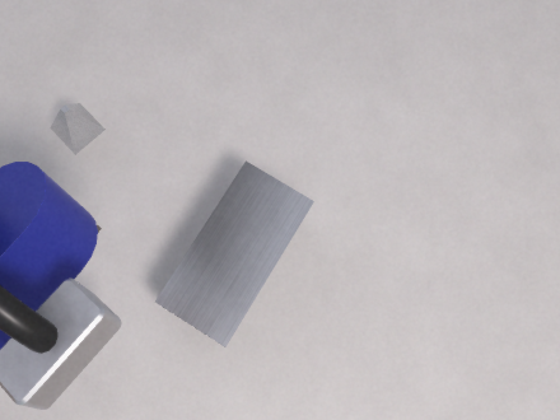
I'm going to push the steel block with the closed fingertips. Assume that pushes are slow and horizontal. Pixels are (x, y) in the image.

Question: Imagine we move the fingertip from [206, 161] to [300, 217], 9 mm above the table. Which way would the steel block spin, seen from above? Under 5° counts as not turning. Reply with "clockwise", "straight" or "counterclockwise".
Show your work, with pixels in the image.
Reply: In the image, it goes mostly right.
The center of mass is at [235, 256].
The push's line passes above the center of mass.
Pushing right, above the center of mass, turns it clockwise.
Answer: clockwise
